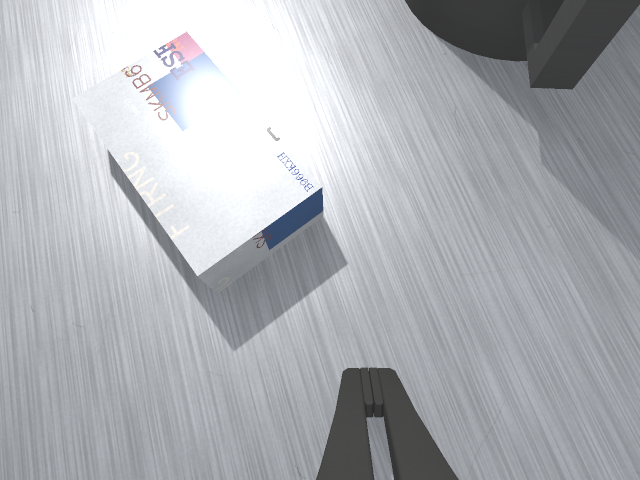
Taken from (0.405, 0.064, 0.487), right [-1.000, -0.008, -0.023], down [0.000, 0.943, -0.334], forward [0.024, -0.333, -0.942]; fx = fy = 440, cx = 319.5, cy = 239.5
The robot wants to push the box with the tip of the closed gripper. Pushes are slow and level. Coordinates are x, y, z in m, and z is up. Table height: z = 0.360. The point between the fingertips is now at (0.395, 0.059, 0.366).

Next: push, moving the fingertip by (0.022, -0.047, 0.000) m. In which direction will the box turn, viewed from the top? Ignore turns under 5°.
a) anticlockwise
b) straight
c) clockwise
a

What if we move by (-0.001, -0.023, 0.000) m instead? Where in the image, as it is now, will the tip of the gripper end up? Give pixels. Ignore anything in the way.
(369, 287)

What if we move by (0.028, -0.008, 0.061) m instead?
(198, 290)
